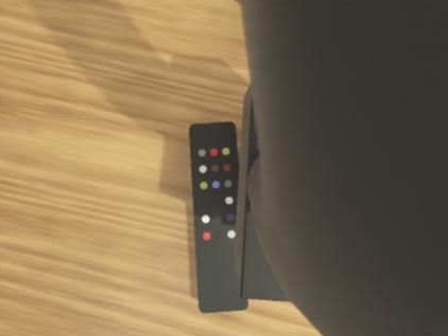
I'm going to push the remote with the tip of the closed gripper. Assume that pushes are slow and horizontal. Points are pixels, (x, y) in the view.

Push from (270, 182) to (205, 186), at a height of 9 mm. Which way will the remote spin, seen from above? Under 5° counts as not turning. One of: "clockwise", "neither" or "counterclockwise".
counterclockwise
